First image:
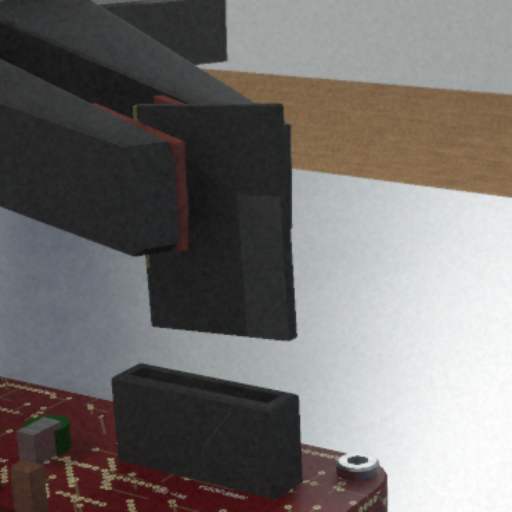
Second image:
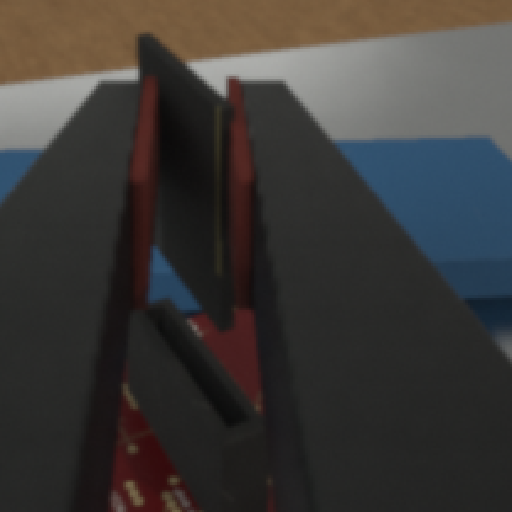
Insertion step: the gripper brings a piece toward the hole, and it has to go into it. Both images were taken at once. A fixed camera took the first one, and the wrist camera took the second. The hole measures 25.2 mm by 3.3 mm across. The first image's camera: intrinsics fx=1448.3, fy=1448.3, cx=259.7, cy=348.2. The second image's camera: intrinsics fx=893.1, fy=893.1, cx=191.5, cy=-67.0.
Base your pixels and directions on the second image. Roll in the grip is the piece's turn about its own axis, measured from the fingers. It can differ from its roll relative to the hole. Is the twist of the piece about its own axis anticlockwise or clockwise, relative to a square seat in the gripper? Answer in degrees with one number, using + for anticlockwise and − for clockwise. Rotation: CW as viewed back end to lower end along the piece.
27
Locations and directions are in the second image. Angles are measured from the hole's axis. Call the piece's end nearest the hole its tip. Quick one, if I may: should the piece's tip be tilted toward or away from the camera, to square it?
Toward
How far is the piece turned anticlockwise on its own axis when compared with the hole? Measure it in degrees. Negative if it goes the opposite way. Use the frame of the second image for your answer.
0
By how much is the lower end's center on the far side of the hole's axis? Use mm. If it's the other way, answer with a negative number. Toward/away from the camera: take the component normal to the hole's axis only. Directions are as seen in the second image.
5.2
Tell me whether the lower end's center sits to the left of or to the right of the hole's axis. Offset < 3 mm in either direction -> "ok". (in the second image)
ok
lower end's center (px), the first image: (222, 332)
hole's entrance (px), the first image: (202, 384)
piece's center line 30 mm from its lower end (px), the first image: (206, 119)
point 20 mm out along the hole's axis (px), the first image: (193, 252)
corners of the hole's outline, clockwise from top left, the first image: (128, 374), (142, 367), (280, 395), (267, 403)
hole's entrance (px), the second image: (192, 360)
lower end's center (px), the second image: (185, 276)
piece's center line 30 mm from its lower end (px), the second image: (181, 80)
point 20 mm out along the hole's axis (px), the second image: (195, 227)
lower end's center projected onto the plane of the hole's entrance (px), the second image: (184, 335)
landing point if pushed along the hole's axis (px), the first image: (226, 393)
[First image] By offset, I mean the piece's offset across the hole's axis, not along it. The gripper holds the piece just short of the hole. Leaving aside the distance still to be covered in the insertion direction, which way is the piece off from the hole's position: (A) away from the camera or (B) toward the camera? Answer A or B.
B
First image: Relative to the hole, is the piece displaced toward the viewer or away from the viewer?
Toward the viewer
